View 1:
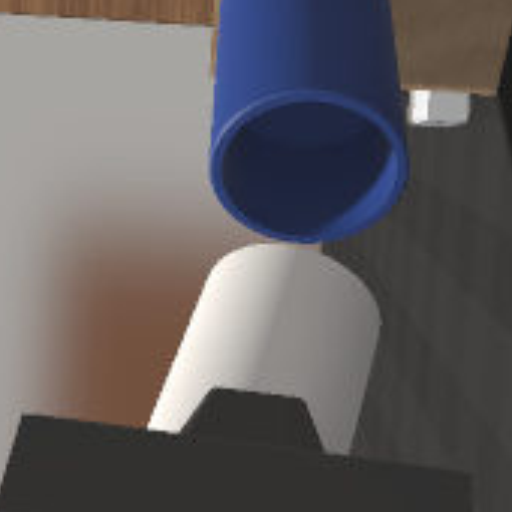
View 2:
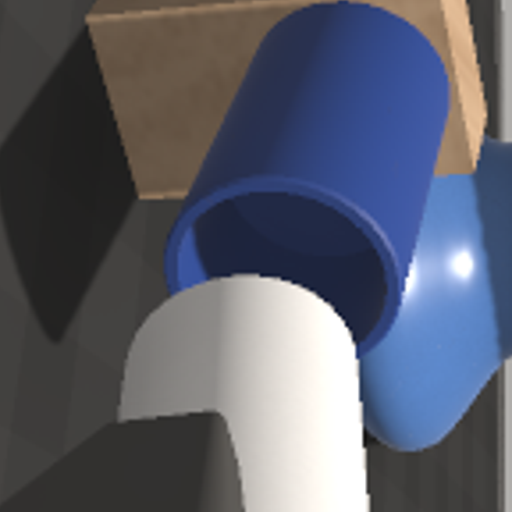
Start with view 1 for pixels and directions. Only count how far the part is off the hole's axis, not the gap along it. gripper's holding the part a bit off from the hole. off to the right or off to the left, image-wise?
to the left
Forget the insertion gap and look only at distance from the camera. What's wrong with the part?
Too far from the camera.
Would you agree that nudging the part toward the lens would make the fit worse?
No
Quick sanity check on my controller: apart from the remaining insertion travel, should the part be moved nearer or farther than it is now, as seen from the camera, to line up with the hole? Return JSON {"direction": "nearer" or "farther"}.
{"direction": "nearer"}
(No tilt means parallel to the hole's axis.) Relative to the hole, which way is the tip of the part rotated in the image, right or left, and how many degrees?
Right, 13.6 degrees
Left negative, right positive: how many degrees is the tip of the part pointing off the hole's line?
13.6°
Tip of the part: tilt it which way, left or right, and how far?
13.6° to the left
